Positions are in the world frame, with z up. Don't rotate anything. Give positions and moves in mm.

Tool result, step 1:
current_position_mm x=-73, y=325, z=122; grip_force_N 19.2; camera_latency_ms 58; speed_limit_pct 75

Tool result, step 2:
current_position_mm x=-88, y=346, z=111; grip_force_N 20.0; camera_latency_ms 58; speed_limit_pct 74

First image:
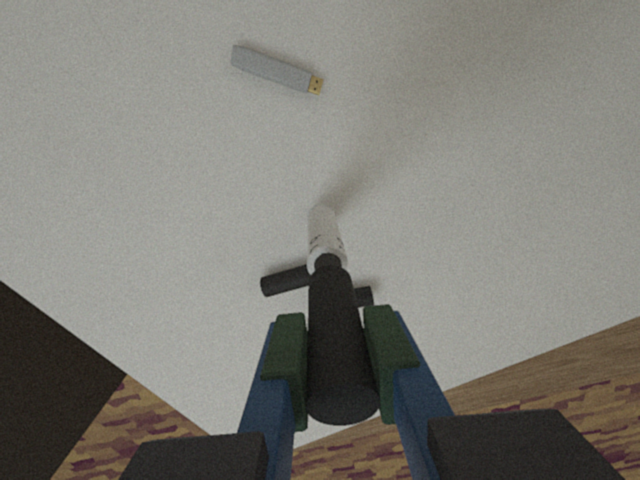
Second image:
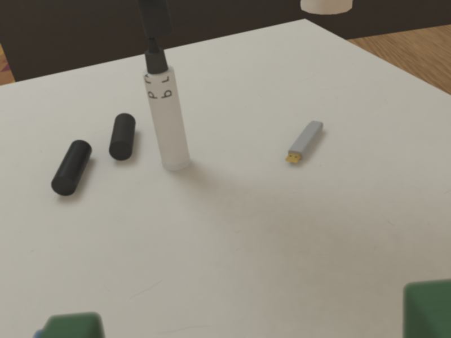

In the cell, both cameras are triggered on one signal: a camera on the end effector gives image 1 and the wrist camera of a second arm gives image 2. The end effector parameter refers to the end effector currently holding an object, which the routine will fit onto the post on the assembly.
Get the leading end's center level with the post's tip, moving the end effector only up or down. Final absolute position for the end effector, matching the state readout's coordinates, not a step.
x=-88, y=346, z=109

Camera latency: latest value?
58 ms

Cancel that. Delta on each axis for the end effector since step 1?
x=-15, y=21, z=-11
